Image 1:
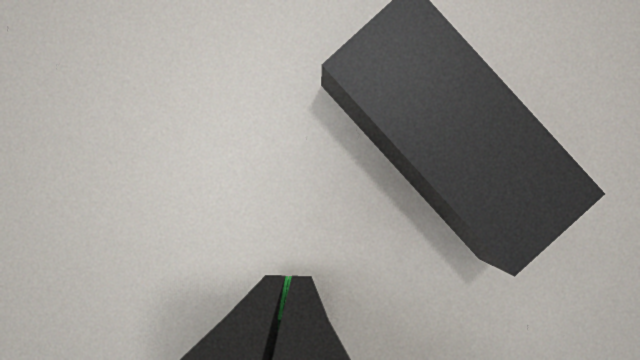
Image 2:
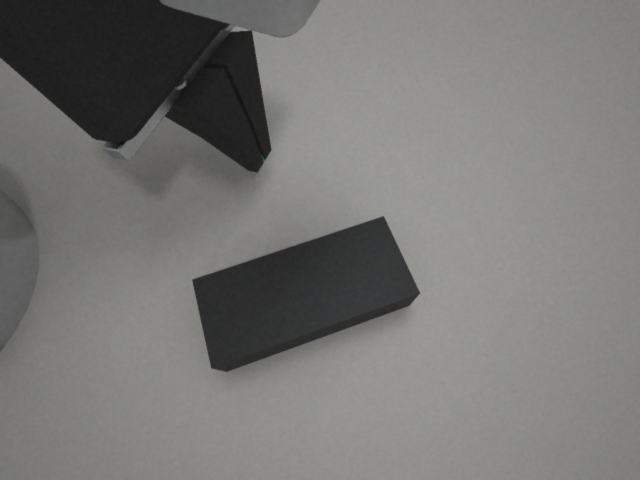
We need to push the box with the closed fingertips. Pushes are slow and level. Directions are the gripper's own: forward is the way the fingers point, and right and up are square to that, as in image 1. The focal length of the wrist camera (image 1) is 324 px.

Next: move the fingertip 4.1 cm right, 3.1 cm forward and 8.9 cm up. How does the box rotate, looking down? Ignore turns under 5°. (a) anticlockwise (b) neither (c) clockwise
c
